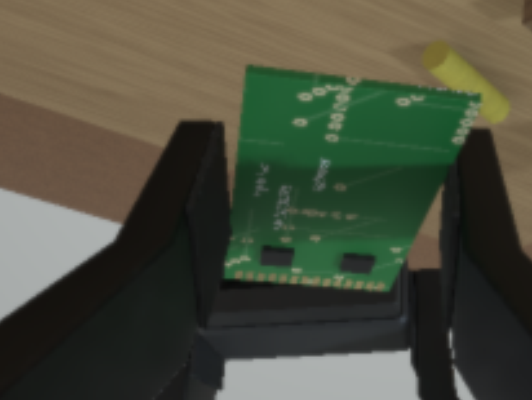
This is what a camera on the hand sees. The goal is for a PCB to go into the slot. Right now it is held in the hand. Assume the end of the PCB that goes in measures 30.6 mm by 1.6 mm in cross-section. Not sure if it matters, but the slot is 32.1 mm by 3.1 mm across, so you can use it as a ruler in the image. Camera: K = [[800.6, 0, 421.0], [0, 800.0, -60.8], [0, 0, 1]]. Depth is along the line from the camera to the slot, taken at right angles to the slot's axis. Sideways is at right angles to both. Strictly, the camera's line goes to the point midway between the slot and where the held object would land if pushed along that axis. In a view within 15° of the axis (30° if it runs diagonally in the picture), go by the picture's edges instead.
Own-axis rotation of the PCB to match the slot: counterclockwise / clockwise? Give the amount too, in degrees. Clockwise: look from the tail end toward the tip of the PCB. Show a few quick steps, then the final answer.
Across its tip, its midline runs from [224, 273] to [388, 287]
Matched to the slot, that would run from [224, 276] to [388, 284]
So it's rolled about 2° clockwise
Final answer: counterclockwise, 2°
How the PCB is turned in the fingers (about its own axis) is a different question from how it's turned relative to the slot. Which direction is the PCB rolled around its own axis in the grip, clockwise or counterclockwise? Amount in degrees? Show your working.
Across its tip, its midline runs from [224, 273] to [388, 287]
Square in the fingers, that would run from [224, 273] to [388, 288]
So it's rolled about 0°
Final answer: 0°
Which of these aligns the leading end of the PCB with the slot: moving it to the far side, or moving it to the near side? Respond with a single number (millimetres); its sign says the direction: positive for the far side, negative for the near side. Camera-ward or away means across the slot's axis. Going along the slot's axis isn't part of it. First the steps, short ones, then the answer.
Tip at [308, 280], slot at [296, 278]
Gap along the axis ≈ 16.7 mm
Pushed straight in, it lands at [322, 310]
Its miss has a component of 40.9 px to the near side
Scale that way ≈ 4.78 px/mm
Offset = 40.9 / 4.78 = 8.6 mm
Final answer: 8.6
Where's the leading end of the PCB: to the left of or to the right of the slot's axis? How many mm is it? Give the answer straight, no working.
right, 1.6 mm
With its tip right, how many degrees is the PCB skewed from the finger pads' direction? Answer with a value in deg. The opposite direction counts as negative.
-10
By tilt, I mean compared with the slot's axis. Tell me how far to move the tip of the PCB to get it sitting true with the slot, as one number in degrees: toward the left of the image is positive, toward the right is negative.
-15°
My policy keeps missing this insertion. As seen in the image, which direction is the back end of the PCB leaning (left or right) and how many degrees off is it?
Right, 15 degrees
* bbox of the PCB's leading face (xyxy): [223, 269, 389, 292]
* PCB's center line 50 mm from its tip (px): [347, 147]
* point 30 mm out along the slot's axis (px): [266, 218]
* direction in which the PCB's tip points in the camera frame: [-0.21, 0.68, 0.70]
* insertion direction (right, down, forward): [0.07, 0.67, 0.74]
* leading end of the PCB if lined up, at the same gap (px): [281, 247]
